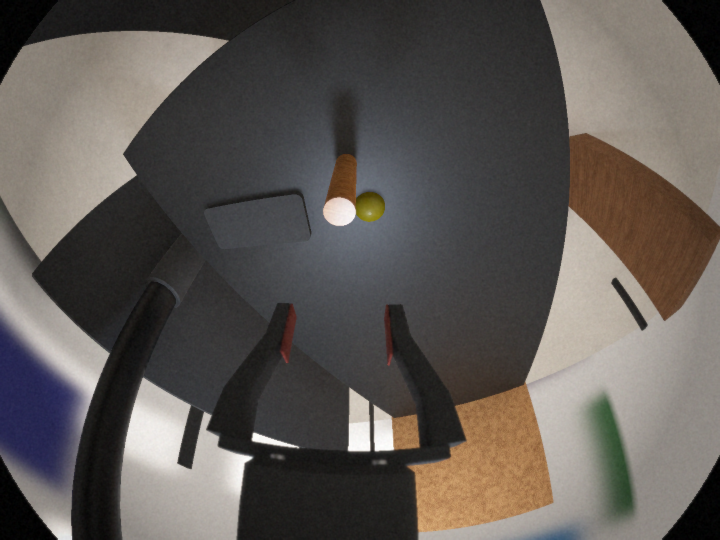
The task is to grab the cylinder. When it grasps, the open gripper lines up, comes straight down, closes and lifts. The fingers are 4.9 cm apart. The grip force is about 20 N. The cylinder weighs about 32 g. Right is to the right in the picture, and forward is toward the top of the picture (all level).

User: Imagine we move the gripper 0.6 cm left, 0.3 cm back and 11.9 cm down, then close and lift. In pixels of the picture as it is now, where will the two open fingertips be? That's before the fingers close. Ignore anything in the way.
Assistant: (314, 210) and (367, 209)

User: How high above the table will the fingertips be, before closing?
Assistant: 8.0 cm

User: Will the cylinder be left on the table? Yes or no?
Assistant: Yes

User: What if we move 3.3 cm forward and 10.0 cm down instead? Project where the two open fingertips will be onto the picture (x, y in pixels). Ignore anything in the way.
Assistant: (313, 181) and (377, 180)

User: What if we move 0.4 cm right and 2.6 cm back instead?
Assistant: (309, 336) and (388, 337)

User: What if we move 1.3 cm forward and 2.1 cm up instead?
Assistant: (282, 327) and (389, 329)

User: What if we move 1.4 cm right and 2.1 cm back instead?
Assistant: (324, 332) and (405, 332)
